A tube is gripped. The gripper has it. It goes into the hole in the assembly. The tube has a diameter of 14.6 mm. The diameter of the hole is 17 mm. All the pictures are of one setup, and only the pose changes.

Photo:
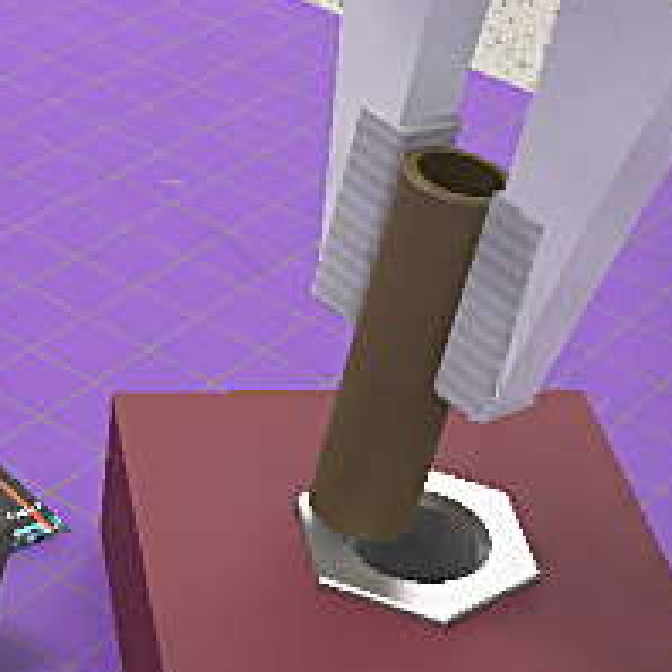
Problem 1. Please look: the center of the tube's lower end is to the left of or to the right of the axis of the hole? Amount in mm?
left, 8 mm

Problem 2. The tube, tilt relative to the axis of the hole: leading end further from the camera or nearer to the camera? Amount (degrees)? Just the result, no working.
nearer, 2 deg

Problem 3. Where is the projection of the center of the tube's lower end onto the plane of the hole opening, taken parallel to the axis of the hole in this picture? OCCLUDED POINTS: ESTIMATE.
(360, 512)

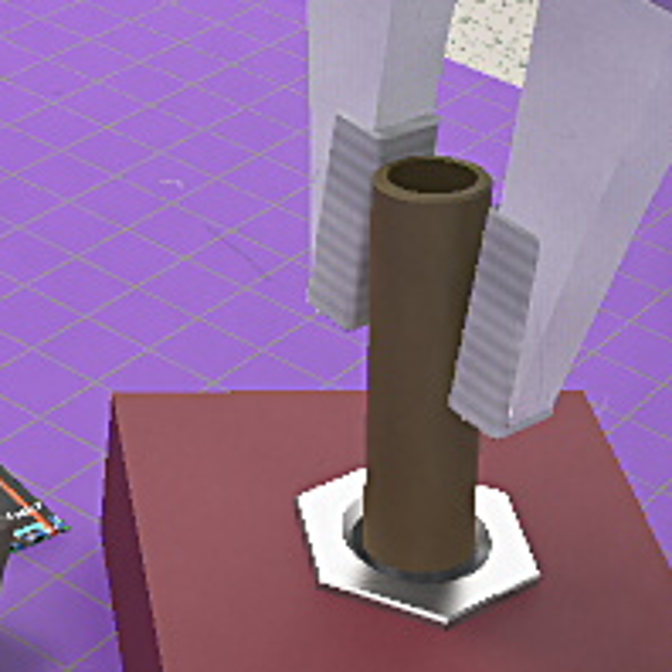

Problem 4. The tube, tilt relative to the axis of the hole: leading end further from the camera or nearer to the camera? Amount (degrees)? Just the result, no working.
nearer, 6 deg

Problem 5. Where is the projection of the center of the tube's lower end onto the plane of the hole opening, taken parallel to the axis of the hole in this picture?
(415, 556)

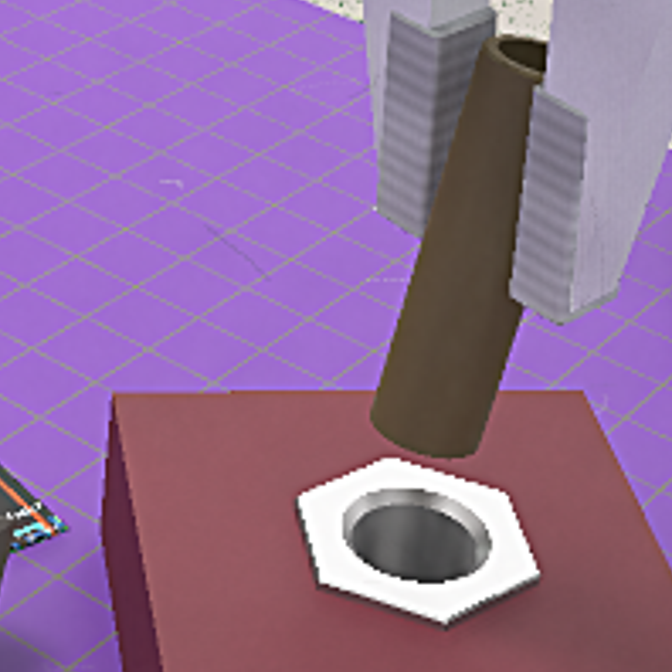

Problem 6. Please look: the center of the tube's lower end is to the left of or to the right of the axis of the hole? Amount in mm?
left, 1 mm

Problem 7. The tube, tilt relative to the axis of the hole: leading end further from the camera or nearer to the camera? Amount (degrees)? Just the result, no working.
nearer, 7 deg

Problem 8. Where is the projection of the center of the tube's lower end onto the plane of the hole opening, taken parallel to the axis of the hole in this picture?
(404, 538)

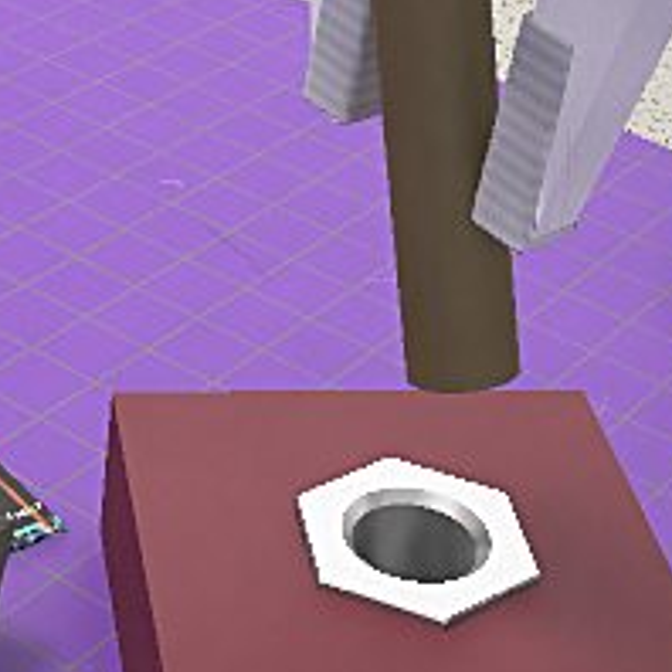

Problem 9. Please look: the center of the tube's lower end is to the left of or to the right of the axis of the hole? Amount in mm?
right, 2 mm

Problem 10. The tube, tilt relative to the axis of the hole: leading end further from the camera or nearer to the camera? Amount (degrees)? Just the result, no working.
nearer, 14 deg

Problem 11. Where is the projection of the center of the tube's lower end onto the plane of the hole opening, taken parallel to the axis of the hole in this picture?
(434, 522)
